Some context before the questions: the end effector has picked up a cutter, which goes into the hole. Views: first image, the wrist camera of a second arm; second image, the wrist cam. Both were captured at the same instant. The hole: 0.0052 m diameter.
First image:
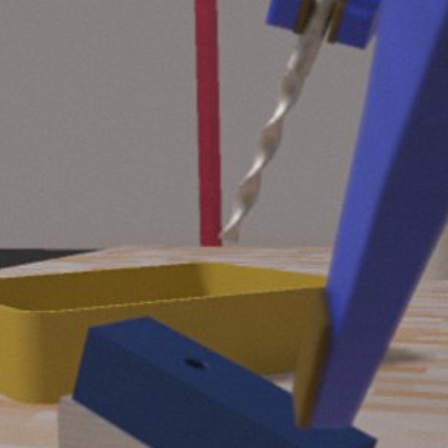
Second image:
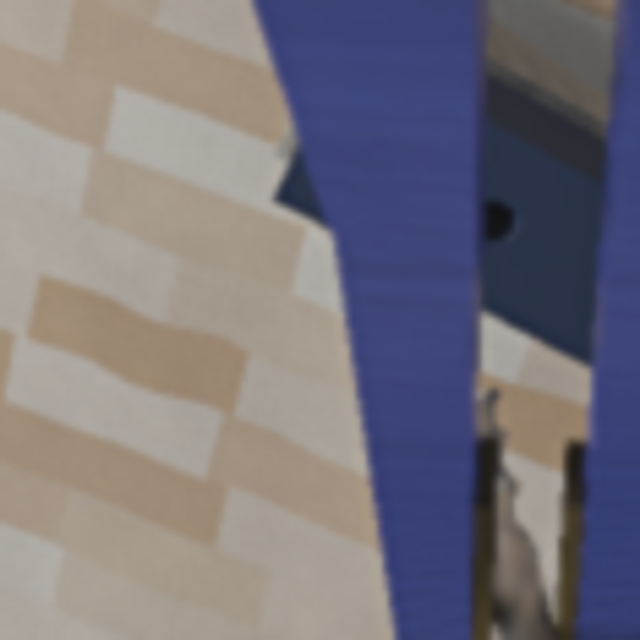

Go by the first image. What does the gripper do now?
Swing the cutter's rear end 7° left and 3° towards the camera, pivoting on its leading end. Shift the cutter 1 mm right and 8 mm away from the camera. Then push it straight in.
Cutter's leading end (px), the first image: (228, 239)
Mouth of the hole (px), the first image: (197, 363)
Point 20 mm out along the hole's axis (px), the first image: (219, 283)
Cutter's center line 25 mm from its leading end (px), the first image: (273, 130)
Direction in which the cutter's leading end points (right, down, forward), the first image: [-0.35, 0.90, 0.26]
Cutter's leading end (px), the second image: (481, 401)
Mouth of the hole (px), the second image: (494, 222)
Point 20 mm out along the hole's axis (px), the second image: (487, 284)
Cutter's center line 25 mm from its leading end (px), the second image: (500, 497)
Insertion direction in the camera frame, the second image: [-0.02, -0.44, 0.90]
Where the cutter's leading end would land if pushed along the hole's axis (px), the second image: (493, 286)
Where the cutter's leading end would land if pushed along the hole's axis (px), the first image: (190, 376)
